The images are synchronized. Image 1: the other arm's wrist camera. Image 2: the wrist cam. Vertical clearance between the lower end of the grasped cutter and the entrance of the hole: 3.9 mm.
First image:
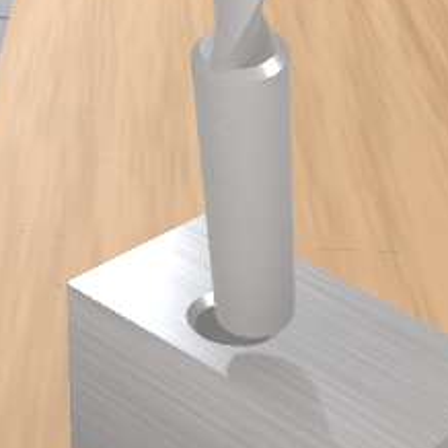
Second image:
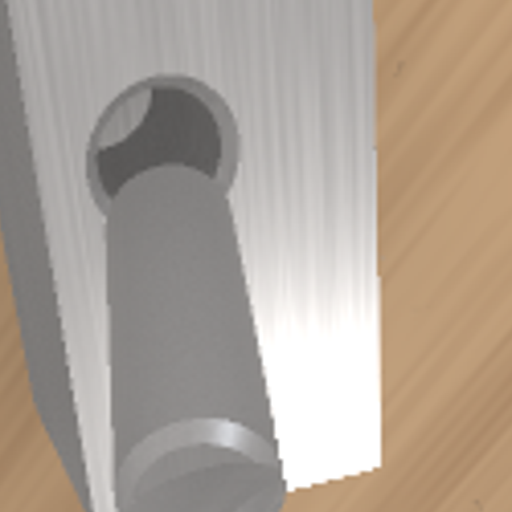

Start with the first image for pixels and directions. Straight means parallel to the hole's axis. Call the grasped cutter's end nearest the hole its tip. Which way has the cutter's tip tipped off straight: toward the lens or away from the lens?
Away from the lens, by 13°.

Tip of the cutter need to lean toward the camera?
Yes

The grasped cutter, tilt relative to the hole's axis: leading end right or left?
Right

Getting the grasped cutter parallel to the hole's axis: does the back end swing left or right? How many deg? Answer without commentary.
Right, 6 degrees

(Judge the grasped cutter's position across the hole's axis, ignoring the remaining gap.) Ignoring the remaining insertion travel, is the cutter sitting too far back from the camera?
No.

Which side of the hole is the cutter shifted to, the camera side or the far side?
The camera side, 4 mm.

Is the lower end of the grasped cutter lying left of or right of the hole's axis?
Right
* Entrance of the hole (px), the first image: x=234, y=317
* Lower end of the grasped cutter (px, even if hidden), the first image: x=255, y=313
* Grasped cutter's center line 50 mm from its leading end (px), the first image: x=239, y=48
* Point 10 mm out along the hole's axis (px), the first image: x=239, y=266
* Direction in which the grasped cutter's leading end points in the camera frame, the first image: [0.04, 0.63, 0.77]
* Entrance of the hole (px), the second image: x=163, y=159
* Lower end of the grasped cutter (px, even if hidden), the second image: x=168, y=223
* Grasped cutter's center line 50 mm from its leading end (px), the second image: x=200, y=498
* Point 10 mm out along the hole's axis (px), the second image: x=192, y=189
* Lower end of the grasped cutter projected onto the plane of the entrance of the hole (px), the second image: x=158, y=211
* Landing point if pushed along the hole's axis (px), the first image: x=253, y=333
